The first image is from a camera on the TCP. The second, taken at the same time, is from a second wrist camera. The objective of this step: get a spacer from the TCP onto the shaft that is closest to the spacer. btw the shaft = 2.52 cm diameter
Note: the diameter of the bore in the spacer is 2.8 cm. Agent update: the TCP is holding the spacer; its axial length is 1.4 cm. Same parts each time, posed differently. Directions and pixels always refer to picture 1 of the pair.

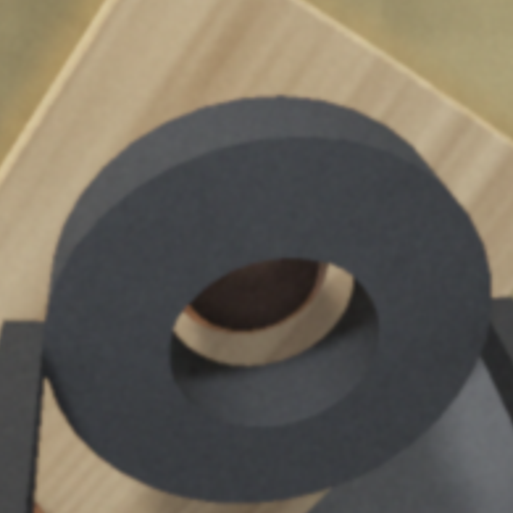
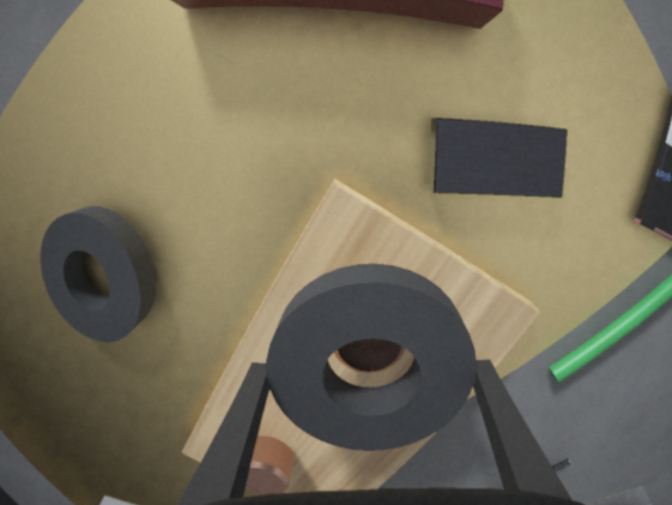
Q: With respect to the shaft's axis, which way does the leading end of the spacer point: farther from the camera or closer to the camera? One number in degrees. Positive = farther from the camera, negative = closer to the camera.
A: -0.2
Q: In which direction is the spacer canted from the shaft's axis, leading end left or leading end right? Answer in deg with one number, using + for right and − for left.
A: 0.0
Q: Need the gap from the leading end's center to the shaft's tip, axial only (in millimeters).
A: 5

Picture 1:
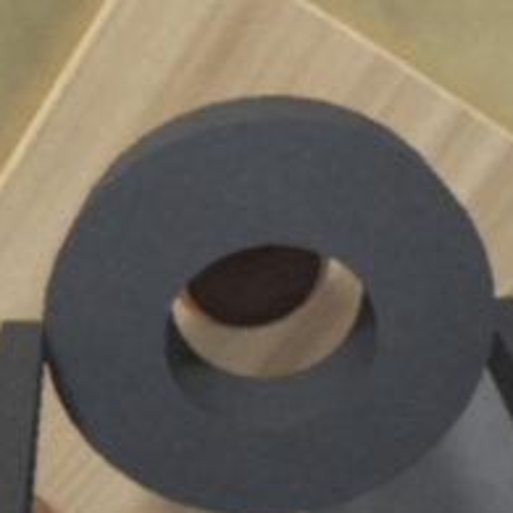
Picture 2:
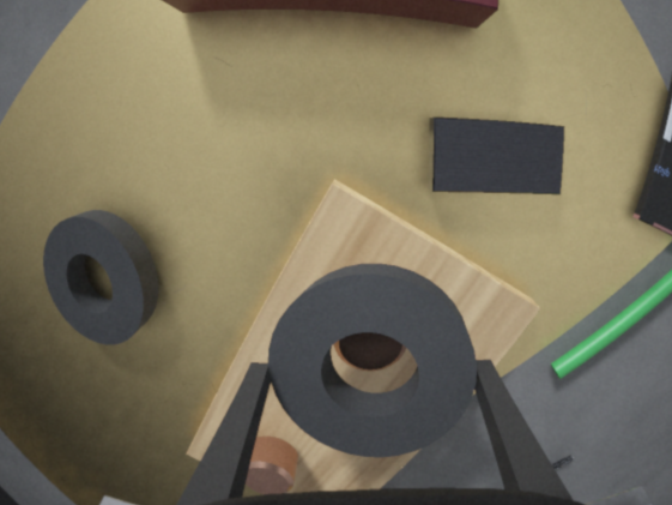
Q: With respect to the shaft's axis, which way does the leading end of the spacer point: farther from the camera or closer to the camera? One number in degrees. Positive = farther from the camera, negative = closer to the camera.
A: 9.4
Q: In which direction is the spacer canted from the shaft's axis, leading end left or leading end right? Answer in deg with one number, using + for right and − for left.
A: 4.6
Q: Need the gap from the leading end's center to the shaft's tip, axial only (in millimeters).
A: 6

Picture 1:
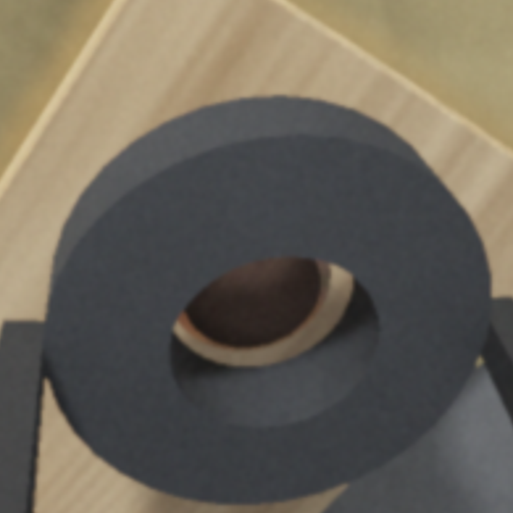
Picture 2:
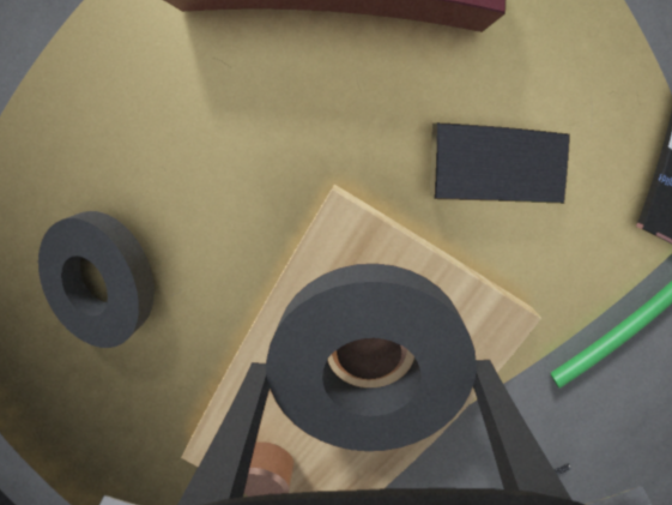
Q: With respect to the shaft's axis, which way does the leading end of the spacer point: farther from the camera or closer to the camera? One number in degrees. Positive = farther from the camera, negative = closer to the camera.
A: 0.4
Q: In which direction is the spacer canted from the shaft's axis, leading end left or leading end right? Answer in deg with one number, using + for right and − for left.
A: 0.0
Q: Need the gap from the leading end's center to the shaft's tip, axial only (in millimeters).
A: 3

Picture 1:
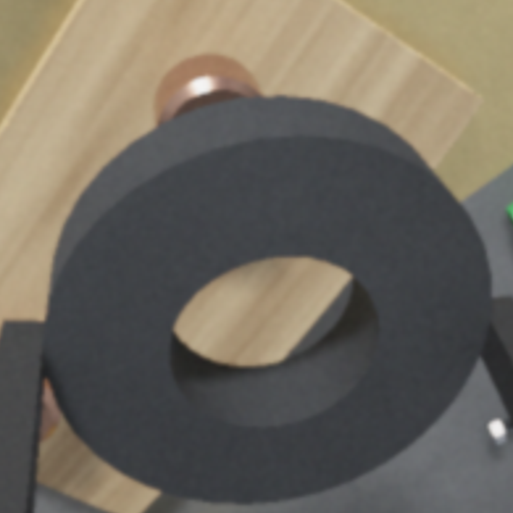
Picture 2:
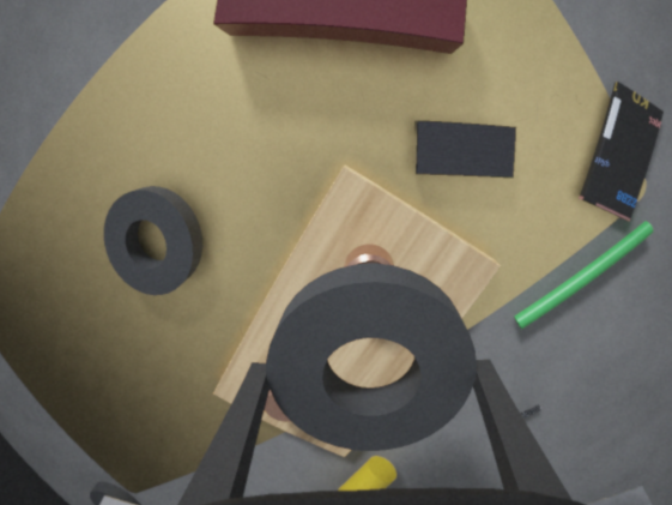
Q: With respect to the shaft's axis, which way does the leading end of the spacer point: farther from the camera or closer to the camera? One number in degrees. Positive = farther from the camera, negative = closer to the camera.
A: 0.0
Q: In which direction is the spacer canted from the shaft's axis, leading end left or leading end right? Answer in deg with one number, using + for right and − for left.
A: 0.0
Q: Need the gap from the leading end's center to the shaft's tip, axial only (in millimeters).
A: 59

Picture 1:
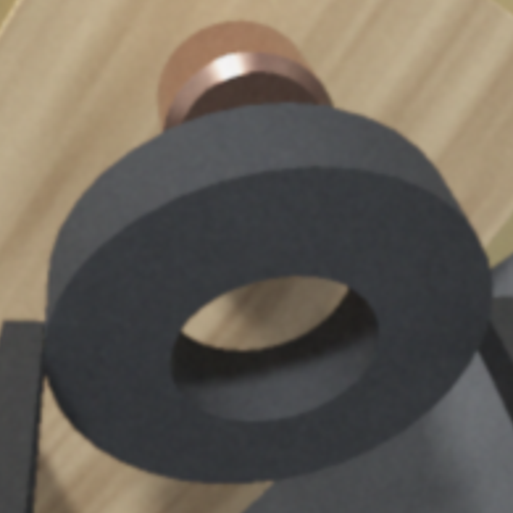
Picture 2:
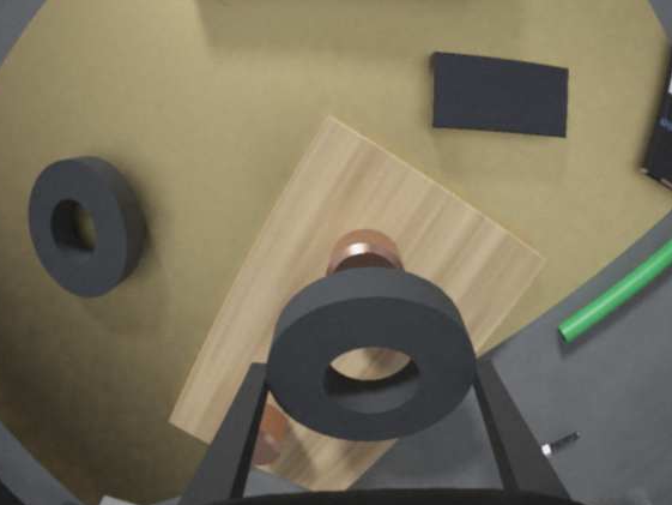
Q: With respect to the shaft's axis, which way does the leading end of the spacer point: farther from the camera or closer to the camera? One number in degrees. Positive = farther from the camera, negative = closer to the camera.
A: -9.1
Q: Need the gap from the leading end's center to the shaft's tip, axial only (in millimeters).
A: 5

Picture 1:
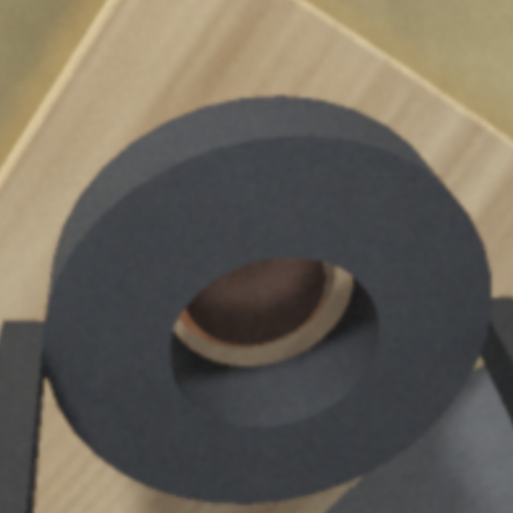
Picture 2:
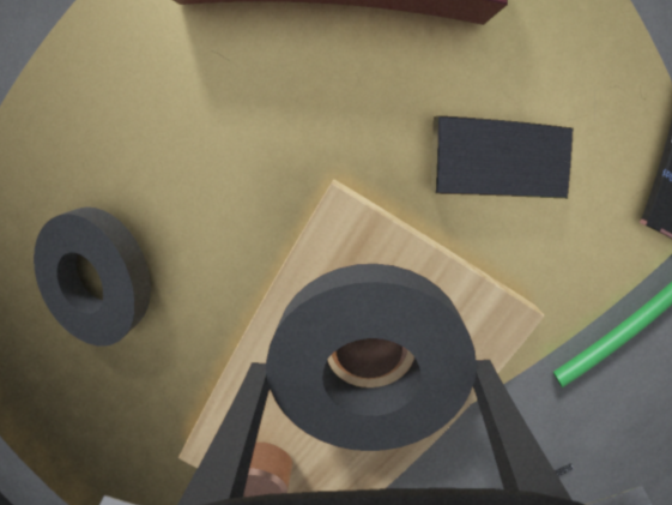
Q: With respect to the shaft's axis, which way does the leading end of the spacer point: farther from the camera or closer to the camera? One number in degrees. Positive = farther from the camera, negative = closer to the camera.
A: 0.0
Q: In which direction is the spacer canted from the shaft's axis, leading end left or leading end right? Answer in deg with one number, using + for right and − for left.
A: 0.0
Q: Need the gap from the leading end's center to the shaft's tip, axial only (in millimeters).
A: 1
